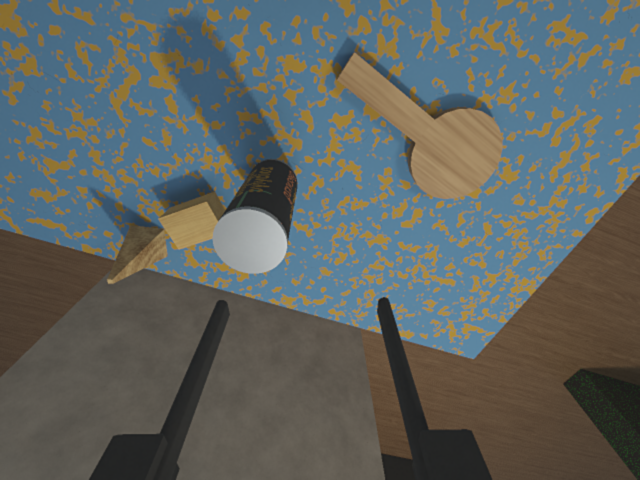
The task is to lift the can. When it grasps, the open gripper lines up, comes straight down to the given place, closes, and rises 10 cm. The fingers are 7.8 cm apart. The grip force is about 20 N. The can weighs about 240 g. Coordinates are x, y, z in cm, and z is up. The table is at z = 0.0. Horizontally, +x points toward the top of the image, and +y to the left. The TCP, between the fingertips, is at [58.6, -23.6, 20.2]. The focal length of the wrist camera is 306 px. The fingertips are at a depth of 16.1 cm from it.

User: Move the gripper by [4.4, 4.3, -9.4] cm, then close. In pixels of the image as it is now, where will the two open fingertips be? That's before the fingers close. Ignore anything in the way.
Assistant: [192, 172] and [300, 170]

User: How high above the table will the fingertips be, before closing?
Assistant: 10.8 cm

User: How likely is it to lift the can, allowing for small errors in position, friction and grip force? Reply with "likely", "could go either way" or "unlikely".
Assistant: unlikely
